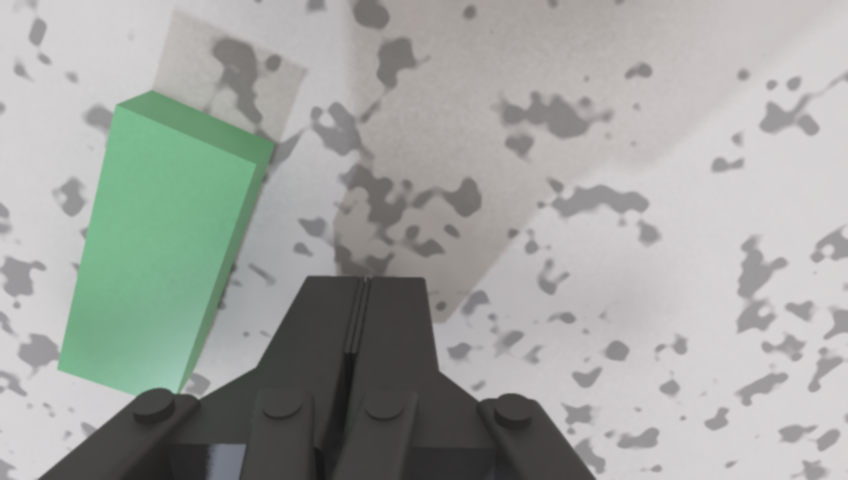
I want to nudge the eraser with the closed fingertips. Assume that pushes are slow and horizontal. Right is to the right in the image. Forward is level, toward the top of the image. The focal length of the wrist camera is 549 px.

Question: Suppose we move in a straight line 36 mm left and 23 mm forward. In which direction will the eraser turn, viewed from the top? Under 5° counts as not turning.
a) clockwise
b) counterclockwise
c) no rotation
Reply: b

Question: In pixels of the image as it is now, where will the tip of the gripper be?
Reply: (148, 212)

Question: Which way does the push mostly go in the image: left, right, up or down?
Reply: left

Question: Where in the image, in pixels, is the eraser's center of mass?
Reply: (162, 260)

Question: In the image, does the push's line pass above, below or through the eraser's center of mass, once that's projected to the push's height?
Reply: Above it
